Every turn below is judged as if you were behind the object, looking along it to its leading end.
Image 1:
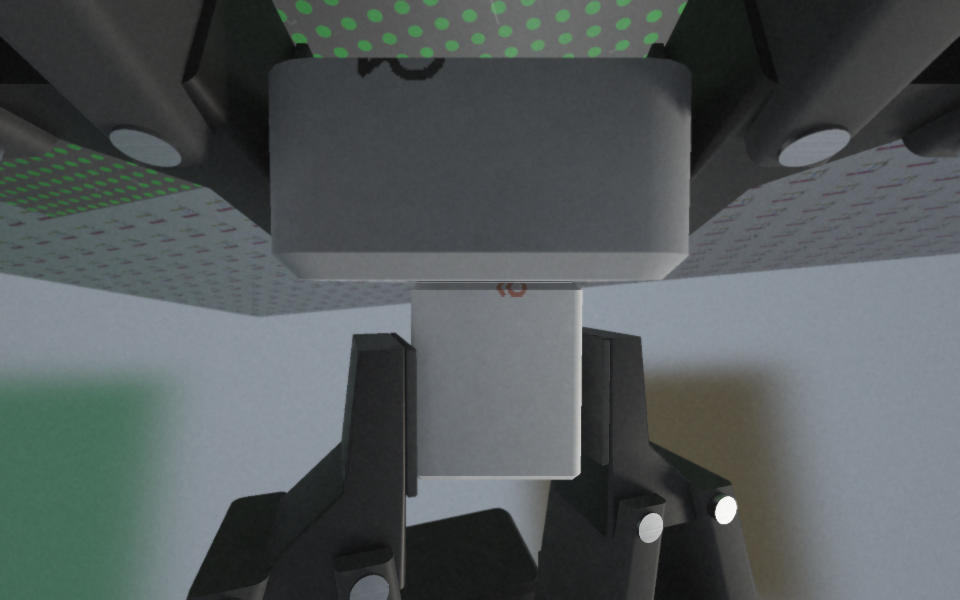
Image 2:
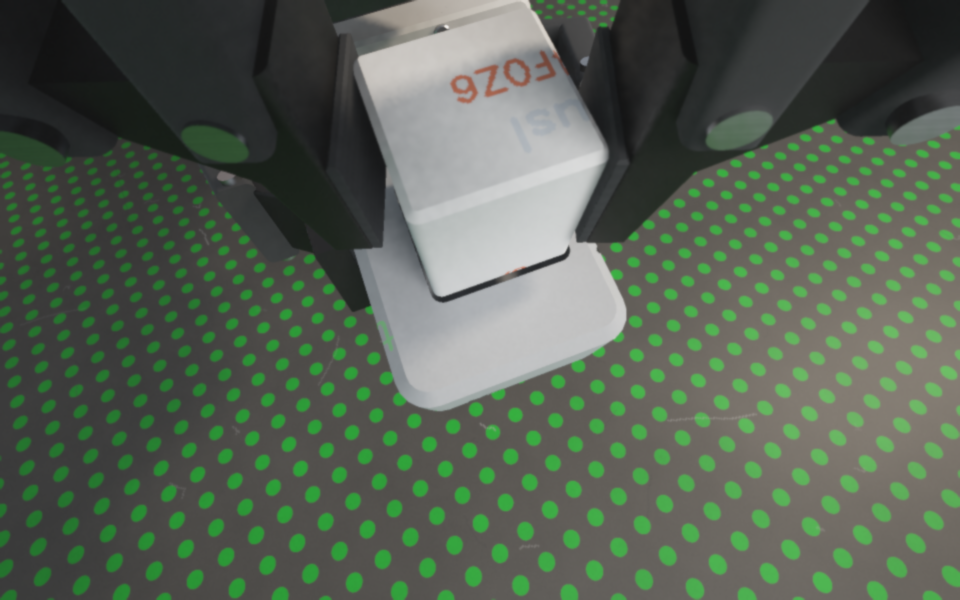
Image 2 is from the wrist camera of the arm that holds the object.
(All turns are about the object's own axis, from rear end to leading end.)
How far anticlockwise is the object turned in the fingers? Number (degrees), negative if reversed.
19

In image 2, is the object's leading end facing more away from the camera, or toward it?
away

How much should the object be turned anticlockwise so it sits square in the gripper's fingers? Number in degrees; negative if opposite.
-19
